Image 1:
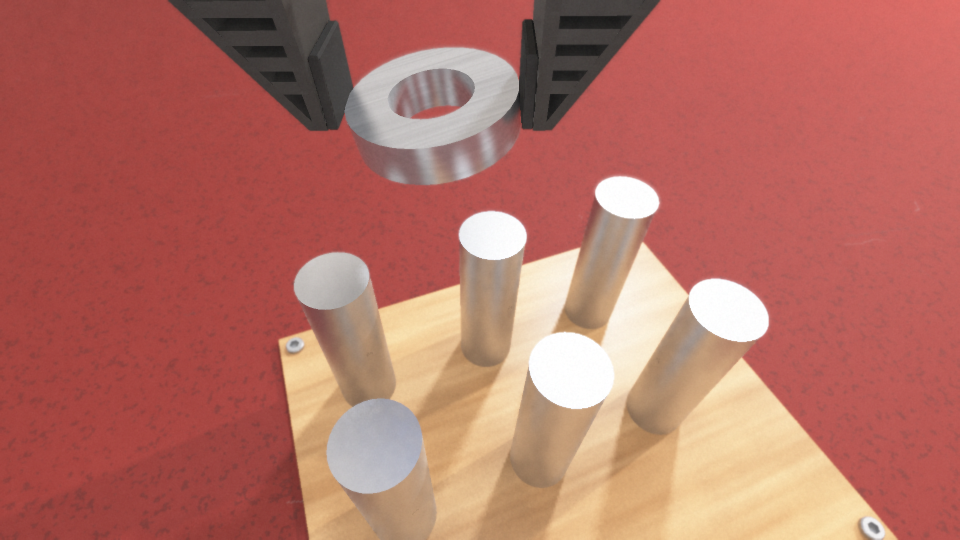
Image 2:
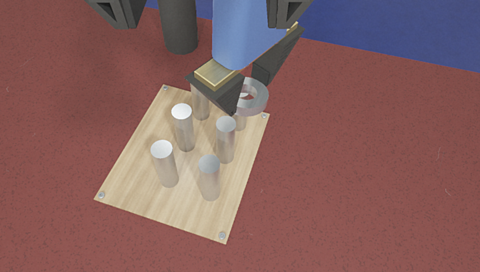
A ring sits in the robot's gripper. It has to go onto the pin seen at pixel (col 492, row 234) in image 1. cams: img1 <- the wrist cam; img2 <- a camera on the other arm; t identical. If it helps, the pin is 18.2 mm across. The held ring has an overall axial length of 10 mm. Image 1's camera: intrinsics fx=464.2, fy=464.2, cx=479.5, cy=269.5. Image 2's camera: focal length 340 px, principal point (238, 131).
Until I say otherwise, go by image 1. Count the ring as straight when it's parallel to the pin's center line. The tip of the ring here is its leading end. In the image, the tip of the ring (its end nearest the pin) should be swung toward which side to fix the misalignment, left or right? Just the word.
left

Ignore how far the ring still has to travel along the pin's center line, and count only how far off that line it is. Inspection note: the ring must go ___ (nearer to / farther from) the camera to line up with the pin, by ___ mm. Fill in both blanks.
Nearer to, 8 mm

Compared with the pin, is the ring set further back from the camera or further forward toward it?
Further back

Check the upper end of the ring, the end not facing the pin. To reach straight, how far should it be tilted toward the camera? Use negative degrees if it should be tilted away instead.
-2.2°

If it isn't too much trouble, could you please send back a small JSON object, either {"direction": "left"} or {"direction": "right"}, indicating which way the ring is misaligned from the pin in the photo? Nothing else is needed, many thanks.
{"direction": "left"}

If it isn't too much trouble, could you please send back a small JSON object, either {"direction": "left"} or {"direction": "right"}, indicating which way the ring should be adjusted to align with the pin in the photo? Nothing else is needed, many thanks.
{"direction": "right"}

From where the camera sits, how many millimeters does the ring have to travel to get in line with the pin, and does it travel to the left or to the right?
14 mm, to the right
